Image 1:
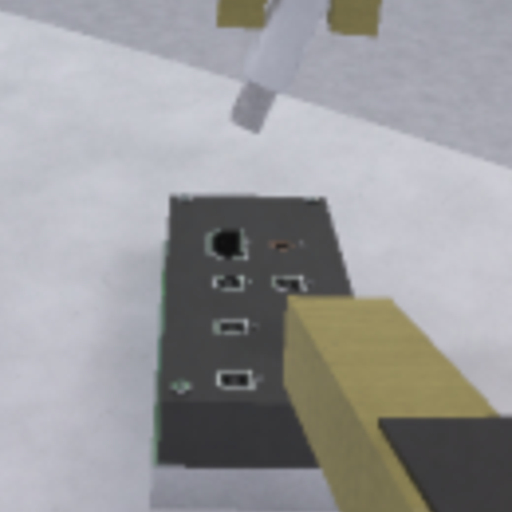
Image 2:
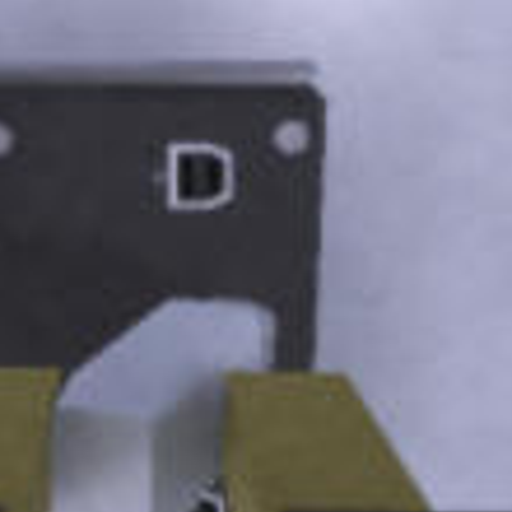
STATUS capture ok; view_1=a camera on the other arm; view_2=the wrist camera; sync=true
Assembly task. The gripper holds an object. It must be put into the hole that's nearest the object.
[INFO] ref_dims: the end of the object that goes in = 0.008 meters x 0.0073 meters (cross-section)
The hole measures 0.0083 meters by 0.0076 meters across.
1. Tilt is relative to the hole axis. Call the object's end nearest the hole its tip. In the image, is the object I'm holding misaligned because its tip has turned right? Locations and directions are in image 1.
No
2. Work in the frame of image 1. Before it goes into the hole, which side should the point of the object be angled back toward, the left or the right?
It should be angled back toward the right.
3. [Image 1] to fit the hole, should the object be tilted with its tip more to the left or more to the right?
right
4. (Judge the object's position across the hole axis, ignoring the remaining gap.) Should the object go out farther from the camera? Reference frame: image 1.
No
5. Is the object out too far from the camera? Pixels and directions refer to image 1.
Yes
